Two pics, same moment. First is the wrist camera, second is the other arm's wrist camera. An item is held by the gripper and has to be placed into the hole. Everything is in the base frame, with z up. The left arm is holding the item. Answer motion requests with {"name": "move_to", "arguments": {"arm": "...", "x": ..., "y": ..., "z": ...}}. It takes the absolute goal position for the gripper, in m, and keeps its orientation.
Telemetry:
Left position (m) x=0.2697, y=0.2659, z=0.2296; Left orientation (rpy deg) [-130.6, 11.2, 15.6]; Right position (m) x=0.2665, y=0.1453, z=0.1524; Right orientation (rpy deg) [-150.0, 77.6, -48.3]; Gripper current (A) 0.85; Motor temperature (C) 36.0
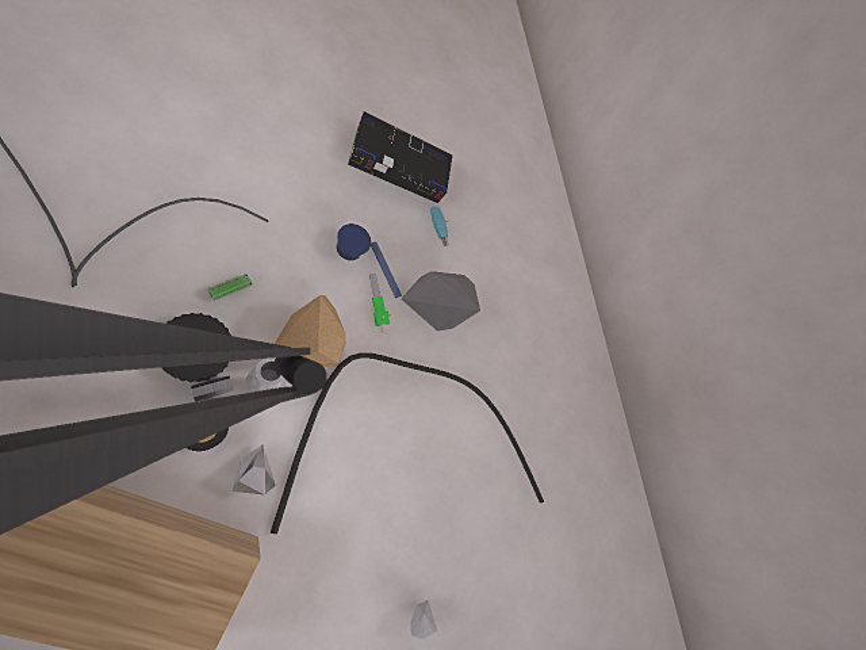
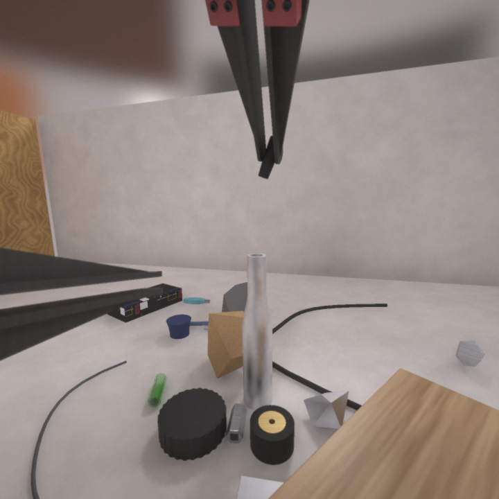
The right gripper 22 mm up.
{"name": "move_to", "arguments": {"arm": "right", "x": 0.2665, "y": 0.1453, "z": 0.1744}}
